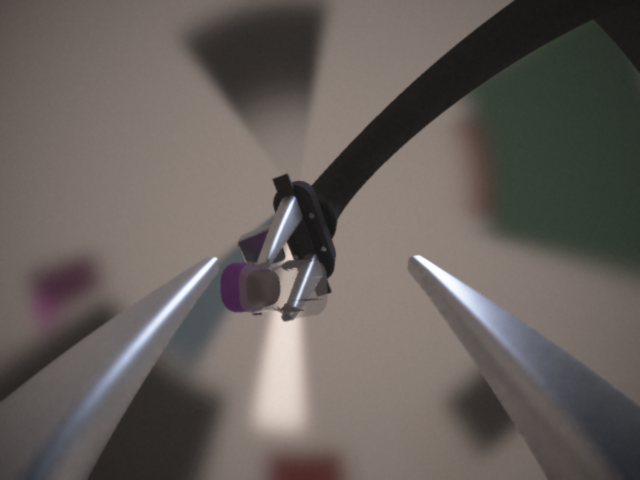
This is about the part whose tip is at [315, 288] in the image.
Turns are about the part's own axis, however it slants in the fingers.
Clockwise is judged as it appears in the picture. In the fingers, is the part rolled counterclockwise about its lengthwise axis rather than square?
no

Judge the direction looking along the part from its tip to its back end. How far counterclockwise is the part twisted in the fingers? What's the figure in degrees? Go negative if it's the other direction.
-28

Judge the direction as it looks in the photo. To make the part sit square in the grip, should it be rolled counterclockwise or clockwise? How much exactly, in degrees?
counterclockwise, 28 degrees

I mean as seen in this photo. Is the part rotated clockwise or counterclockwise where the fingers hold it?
clockwise
